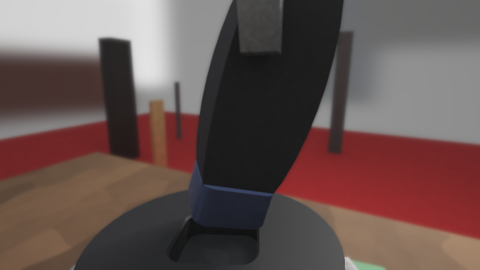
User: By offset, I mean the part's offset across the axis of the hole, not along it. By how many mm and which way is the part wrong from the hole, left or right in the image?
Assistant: 2 mm right

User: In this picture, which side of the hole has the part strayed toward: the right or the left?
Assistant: It has strayed toward the right.

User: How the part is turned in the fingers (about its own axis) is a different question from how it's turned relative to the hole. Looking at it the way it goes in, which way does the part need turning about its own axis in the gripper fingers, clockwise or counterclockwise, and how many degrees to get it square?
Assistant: 31° clockwise

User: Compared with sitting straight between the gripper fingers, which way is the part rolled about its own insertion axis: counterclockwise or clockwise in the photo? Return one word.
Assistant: counterclockwise

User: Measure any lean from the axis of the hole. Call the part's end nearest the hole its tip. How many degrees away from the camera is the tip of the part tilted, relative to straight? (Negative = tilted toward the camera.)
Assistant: 3°

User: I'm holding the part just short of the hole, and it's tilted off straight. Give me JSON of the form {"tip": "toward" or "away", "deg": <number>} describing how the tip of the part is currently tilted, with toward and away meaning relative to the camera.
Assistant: {"tip": "away", "deg": 3}

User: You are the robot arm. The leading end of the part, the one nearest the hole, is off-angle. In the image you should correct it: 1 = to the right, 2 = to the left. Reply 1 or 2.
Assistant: 1

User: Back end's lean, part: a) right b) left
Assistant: a

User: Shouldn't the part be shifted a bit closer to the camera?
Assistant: Yes

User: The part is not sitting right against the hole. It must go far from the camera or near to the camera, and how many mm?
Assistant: Near to the camera, by 5 mm.

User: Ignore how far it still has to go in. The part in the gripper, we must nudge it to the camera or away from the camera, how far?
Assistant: To the camera, 5 mm.

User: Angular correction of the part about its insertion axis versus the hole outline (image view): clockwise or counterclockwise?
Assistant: clockwise
